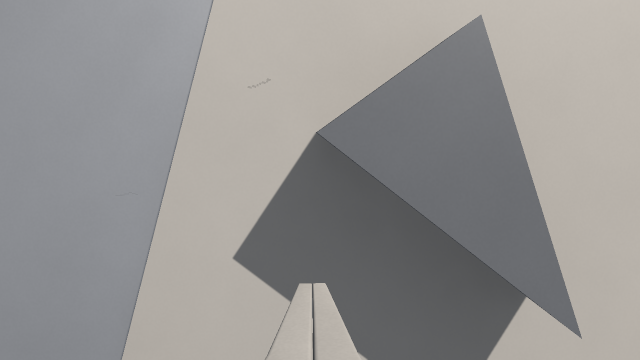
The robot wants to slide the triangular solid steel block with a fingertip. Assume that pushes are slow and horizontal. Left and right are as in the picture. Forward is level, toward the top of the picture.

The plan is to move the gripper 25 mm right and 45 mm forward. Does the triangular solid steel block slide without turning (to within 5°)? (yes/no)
no

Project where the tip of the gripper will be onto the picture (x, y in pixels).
[410, 132]

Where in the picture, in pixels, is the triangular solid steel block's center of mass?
[444, 161]

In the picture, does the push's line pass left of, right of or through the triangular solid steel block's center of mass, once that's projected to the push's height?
Left of it

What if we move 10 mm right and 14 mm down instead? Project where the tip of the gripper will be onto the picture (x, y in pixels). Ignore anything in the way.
[347, 289]
